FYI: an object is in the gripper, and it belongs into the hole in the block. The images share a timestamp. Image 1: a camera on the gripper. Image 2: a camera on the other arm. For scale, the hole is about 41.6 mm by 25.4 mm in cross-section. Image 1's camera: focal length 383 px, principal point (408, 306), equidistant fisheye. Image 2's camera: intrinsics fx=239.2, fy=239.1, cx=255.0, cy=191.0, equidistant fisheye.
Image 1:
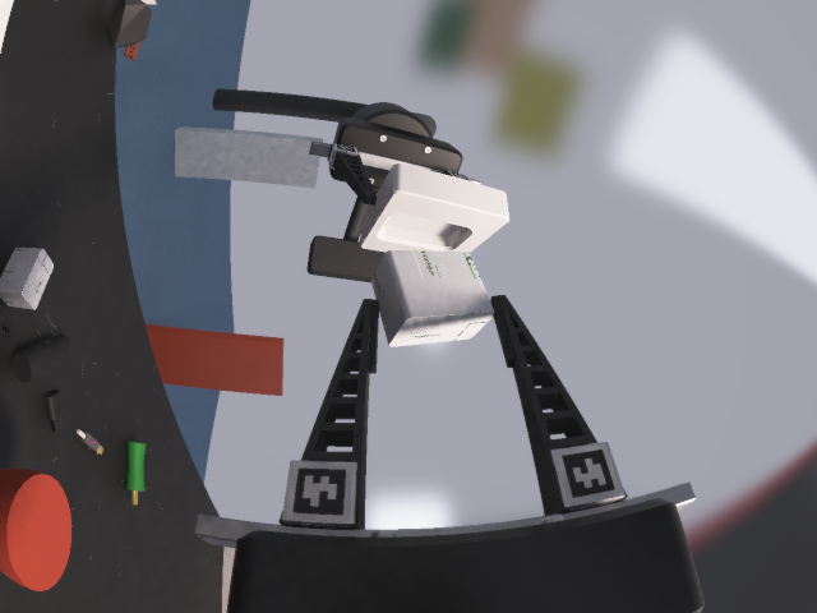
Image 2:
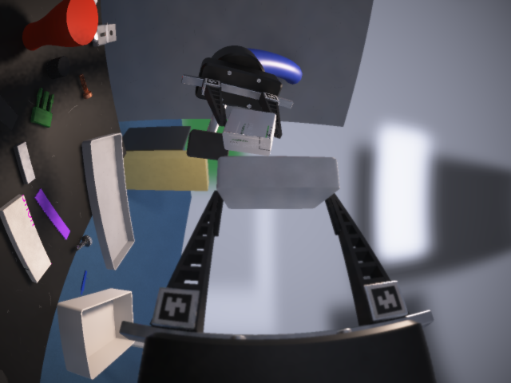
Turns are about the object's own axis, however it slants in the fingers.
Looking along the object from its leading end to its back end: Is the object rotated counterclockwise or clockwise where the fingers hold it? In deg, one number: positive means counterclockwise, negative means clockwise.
+22

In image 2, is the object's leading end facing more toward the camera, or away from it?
Toward
